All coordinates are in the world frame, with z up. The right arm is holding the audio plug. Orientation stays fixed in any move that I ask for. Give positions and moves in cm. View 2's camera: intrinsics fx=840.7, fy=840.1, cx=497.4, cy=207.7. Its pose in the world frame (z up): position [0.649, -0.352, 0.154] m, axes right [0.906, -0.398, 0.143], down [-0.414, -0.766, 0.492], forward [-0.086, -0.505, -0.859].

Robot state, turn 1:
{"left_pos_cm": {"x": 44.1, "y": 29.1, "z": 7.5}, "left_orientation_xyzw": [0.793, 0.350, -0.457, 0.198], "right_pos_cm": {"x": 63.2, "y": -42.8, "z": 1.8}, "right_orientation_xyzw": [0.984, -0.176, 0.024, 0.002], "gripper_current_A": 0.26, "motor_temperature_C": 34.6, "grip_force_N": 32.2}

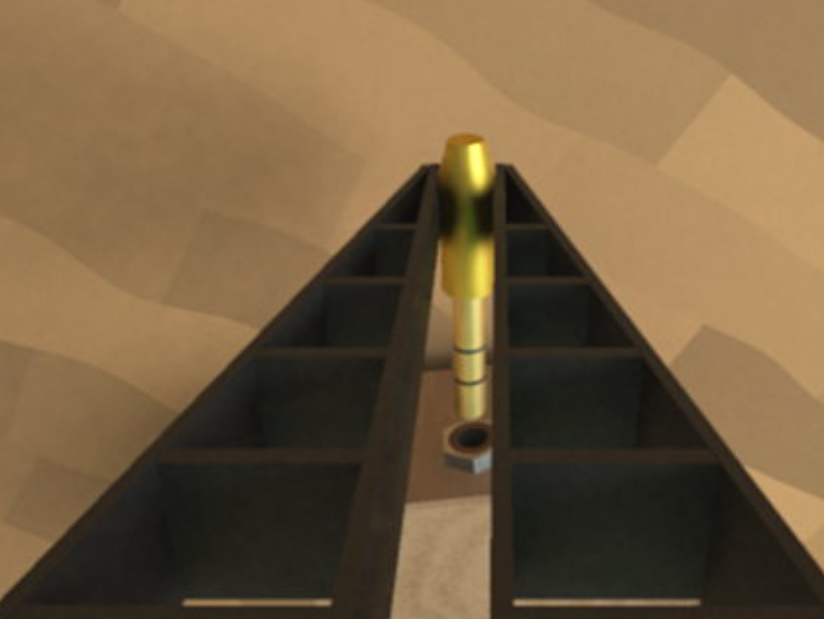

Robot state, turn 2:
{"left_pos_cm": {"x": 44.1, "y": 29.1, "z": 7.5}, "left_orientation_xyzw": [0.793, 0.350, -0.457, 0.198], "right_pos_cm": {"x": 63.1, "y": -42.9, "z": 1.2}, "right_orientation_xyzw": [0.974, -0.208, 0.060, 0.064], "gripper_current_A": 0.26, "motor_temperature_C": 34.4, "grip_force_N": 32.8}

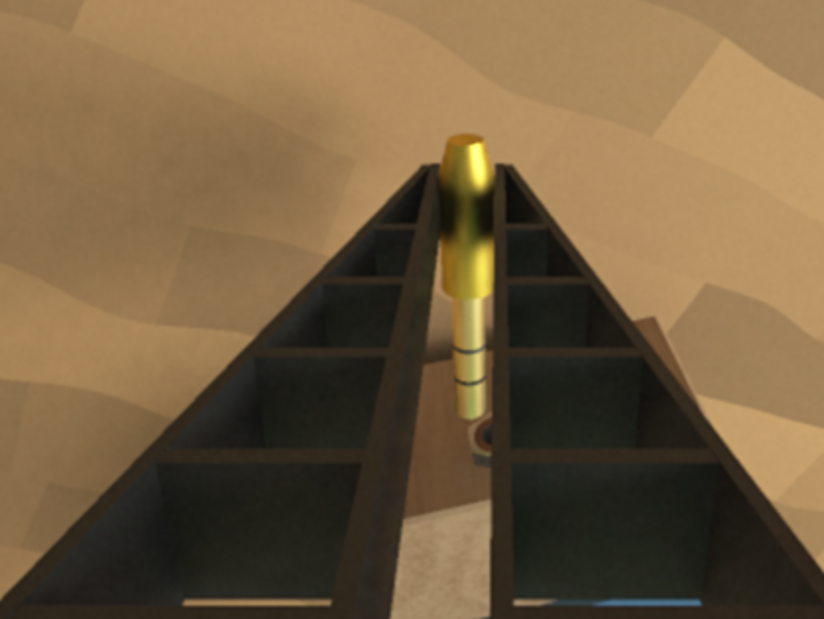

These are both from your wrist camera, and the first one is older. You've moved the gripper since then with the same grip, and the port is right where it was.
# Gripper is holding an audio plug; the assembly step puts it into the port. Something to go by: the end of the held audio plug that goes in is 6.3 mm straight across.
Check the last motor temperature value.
34.4 C
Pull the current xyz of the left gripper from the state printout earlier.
{"x": 44.1, "y": 29.1, "z": 7.5}
